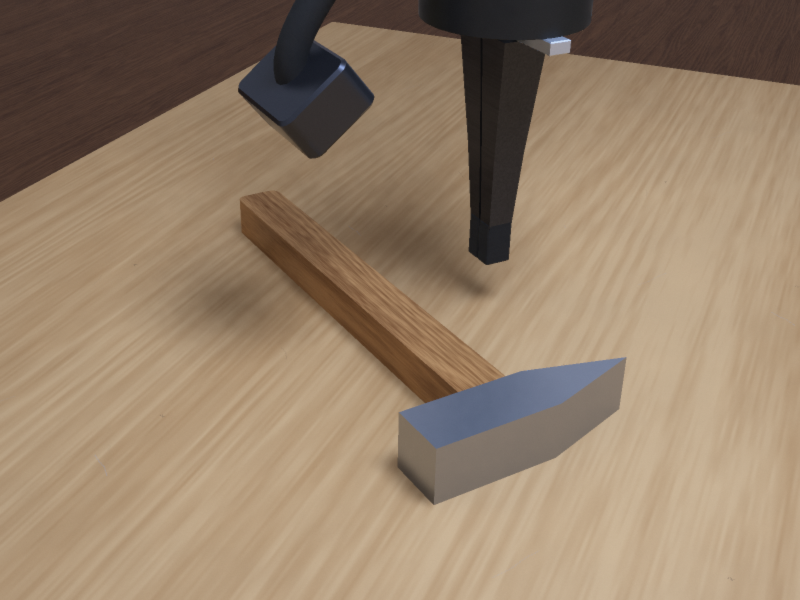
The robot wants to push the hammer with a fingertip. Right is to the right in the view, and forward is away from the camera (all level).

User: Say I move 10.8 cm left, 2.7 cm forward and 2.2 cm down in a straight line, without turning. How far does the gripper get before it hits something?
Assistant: About 6.9 cm
